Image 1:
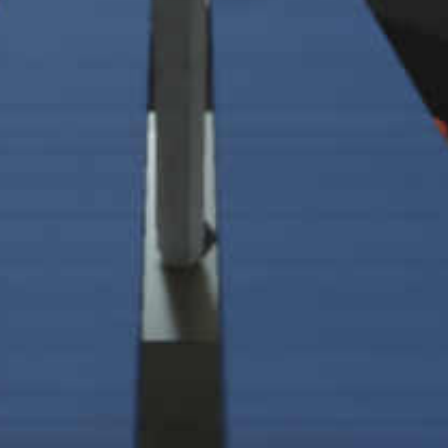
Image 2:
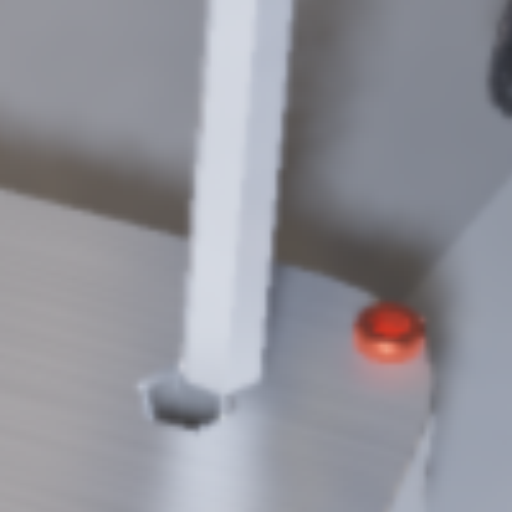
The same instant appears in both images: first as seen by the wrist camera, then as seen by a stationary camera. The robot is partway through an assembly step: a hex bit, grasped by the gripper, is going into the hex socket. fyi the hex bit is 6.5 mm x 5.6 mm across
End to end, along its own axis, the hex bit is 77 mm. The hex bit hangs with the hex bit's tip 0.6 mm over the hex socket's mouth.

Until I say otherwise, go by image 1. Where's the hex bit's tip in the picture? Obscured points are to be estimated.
x=179, y=251
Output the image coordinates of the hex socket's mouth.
x=190, y=237
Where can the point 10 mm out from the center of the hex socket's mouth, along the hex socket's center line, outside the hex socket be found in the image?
x=191, y=182
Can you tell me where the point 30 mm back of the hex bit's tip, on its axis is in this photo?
x=179, y=75
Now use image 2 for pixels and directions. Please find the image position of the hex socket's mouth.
x=188, y=396
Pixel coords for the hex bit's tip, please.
x=220, y=369
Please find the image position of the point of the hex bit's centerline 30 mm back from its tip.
x=244, y=61
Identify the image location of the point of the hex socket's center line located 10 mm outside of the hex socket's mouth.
x=195, y=298
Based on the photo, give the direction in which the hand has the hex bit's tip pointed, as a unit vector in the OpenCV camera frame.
[-0.07, 0.79, 0.60]
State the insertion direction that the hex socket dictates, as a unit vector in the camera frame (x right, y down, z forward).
[-0.07, 0.79, 0.61]
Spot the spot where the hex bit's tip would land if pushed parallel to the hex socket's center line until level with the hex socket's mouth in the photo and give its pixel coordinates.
x=220, y=375
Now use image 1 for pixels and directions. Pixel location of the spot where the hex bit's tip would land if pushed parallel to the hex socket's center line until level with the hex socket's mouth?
x=179, y=255
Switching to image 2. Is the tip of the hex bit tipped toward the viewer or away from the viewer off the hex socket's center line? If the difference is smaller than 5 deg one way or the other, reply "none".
none
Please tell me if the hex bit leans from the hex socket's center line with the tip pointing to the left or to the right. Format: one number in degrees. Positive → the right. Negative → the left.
0
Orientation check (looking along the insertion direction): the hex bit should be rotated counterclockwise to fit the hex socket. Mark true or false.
True
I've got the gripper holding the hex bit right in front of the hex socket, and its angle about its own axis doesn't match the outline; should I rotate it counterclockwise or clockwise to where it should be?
Rotate it 6° counterclockwise.
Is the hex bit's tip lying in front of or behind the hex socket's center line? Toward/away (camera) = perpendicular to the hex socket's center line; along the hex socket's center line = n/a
Behind
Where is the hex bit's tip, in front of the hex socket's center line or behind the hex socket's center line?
Behind
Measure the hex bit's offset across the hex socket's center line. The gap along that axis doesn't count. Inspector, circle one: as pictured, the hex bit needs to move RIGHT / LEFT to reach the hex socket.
Left
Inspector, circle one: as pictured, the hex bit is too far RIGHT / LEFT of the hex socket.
Right
